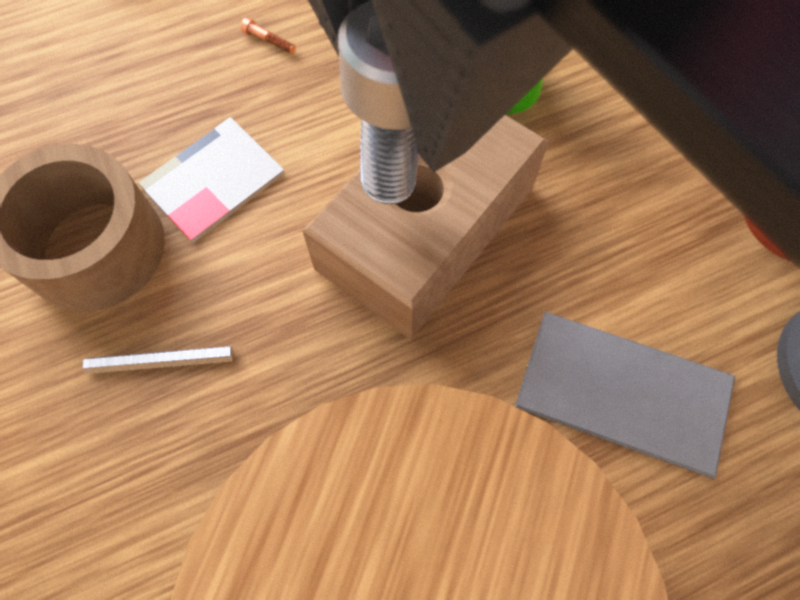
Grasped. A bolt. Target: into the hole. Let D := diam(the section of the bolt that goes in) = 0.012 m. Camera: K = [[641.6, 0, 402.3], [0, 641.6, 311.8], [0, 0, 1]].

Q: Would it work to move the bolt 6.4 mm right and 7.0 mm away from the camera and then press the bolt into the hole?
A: No. Tilt the bolt's tail end 3° left and 2° towards the camera, pivoting on its leading end. Then make that move, and push it straight in.

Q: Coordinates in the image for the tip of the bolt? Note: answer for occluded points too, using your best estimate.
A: (388, 182)

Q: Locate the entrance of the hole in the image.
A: (416, 183)

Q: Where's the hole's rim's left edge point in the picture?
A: (388, 183)

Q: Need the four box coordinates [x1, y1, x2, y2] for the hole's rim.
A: [388, 160, 444, 208]

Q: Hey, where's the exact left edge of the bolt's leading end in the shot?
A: (361, 181)

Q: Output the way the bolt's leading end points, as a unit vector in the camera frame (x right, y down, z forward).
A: [-0.05, 0.39, 0.92]

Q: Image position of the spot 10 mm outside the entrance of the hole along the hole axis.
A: (417, 159)

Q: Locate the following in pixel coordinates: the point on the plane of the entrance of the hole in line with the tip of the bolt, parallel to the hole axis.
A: (389, 209)

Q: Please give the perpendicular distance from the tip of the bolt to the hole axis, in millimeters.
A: 9.5 mm
